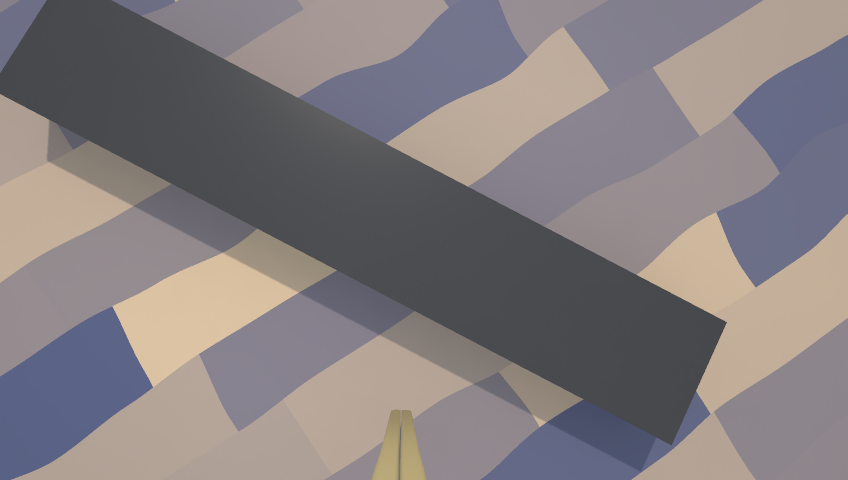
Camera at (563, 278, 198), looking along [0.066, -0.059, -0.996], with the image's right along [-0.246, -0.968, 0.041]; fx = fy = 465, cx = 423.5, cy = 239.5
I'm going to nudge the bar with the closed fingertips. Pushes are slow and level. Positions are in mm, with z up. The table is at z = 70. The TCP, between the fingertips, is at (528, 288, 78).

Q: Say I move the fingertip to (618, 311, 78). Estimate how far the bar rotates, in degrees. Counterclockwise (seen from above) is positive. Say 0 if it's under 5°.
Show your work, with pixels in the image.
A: The push goes from (400, 421) to (232, 103).
In the image, it goes mostly up.
The center of mass is at (366, 212).
The push's line passes left of the center of mass.
Pushing up, left of the center of mass, turns it clockwise.
Answer: -14

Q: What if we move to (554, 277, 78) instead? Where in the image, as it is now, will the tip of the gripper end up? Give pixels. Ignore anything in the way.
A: (416, 309)

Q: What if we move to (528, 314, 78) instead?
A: (297, 449)

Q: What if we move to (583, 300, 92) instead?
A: (290, 217)

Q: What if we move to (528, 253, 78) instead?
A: (535, 384)
